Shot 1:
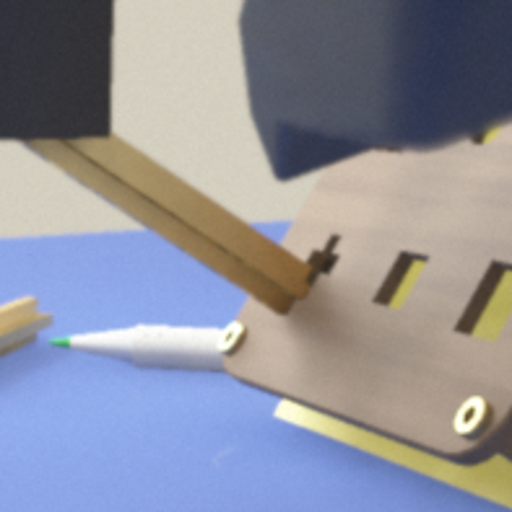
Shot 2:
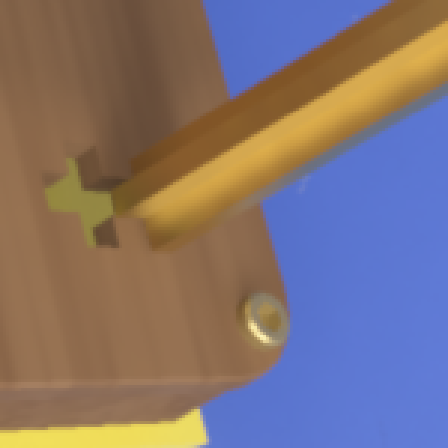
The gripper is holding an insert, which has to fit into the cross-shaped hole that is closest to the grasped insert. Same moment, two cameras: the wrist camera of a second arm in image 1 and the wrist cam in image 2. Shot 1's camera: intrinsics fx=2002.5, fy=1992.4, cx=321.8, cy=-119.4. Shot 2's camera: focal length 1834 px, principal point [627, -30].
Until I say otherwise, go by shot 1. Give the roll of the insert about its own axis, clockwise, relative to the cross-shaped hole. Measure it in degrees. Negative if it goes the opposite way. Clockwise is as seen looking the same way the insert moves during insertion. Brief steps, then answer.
Across its tip, its midline runs from [285, 314] to [309, 270]
Matched to the cross-shaped hole, that would run from [284, 314] to [309, 270]
So it's rolled about 2° counterclockwise
So: -2

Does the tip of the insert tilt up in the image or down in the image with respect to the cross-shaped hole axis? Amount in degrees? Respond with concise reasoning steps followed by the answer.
Tip at [297, 292]
30 mm back along its center line: [147, 192]
If it were straight, that would be at [151, 190]
The difference has a component of 3.6 px down in the image
At about 6.59 px/mm, that's 3.6 / 6.59 = 0.5 mm
Its tail end leans asin(0.5 / 30) = 1° that way, so its tip points up in the image
So: up, 1°

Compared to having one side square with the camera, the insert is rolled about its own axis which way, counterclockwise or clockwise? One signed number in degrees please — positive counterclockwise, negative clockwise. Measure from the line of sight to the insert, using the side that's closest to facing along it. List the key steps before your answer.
Across its tip, its midline runs from [285, 314] to [309, 270]
Square to the camera, that would run from [283, 313] to [311, 271]
So it's rolled about 10° counterclockwise
So: 10

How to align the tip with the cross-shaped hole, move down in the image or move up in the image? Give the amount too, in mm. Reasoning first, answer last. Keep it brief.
Tip at [297, 292], cross-shaped hole at [321, 261]
Gap along the axis ≈ 0.3 mm
Pushed straight in, it lands at [298, 293]
Its miss has a component of 38.8 px down in the image
Scale that way ≈ 6.38 px/mm
Offset = 38.8 / 6.38 = 6.1 mm
So: up, 6.1 mm

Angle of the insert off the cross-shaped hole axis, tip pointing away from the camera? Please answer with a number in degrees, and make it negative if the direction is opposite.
-2

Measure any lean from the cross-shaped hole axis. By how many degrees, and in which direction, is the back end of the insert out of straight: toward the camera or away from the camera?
2°, away from the camera
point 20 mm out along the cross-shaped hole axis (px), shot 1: [225, 194]
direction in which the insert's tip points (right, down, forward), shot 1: [0.77, 0.58, 0.28]
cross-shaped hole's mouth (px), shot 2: [91, 194]
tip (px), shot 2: [147, 208]
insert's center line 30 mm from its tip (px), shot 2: [389, 65]
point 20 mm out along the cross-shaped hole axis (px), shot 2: [244, 89]
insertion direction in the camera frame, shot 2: [-0.77, 0.49, 0.41]
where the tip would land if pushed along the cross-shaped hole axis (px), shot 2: [145, 209]
